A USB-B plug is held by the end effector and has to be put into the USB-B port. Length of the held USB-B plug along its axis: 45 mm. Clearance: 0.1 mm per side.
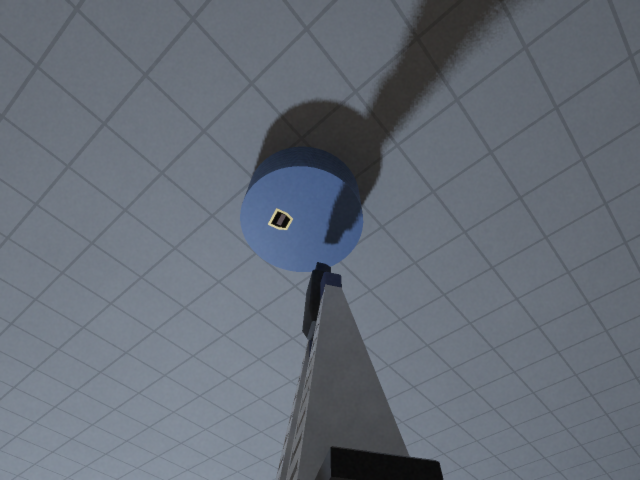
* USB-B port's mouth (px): x=281, y=220
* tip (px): x=322, y=269
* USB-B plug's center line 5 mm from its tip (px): x=322, y=275
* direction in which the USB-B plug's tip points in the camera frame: [0.02, -0.48, 0.88]
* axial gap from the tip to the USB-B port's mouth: 12.0 mm
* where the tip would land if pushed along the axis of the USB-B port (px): x=322, y=255
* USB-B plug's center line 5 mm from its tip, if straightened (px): x=322, y=276
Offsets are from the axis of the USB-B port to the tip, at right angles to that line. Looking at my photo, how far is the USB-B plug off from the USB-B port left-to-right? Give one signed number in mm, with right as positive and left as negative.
+22.1 mm
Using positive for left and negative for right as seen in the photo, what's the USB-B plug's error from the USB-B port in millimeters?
-22.1 mm
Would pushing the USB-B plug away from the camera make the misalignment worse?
Yes
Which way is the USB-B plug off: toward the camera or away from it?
Away from the camera, 19.0 mm.
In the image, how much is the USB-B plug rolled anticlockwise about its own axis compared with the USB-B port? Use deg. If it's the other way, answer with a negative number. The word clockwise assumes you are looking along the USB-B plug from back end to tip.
14
